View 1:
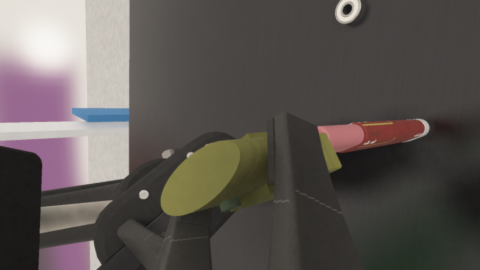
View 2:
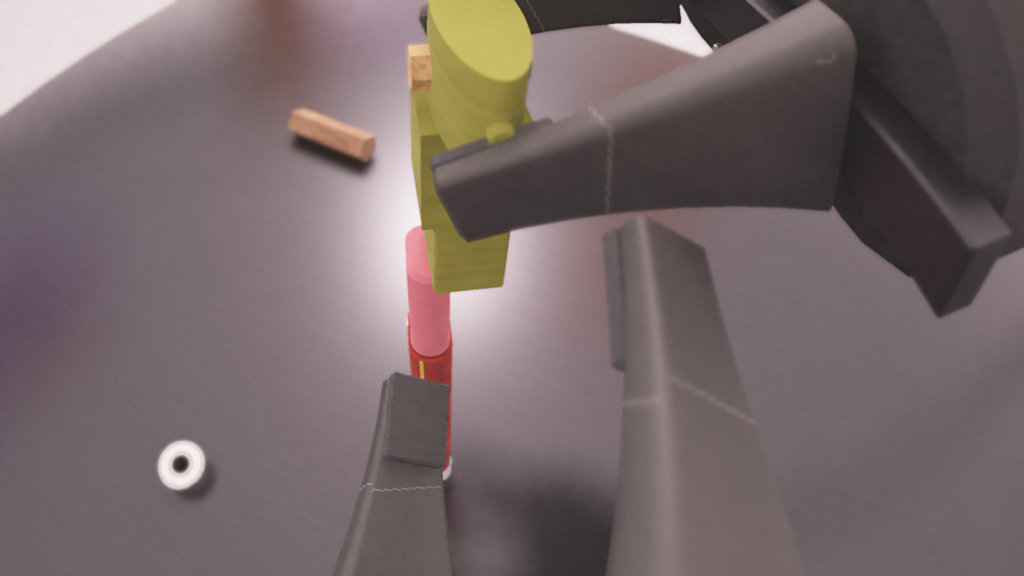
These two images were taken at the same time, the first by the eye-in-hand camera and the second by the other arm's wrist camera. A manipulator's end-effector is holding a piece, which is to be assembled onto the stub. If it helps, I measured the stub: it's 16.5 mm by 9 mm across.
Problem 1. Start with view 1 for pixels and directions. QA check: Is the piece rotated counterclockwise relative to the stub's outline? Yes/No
Yes

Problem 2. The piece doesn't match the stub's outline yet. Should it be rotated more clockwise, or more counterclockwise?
It should be rotated more clockwise.

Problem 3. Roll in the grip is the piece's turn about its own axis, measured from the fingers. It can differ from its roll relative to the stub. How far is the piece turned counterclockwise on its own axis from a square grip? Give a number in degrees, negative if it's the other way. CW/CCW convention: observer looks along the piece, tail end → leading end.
+3
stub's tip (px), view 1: x=309, y=142
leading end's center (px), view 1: x=311, y=160
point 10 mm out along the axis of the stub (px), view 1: x=292, y=144
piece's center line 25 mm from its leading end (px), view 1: x=264, y=169
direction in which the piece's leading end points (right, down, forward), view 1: [0.76, -0.05, 0.65]
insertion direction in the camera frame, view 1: [0.76, -0.05, 0.65]
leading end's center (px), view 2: x=460, y=251
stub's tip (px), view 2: x=427, y=249
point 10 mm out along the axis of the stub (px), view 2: x=427, y=212
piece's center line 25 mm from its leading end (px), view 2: x=466, y=150
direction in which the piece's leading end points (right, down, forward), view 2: [-0.10, 0.64, 0.76]
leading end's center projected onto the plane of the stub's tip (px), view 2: x=460, y=252
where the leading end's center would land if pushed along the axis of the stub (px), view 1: x=312, y=160
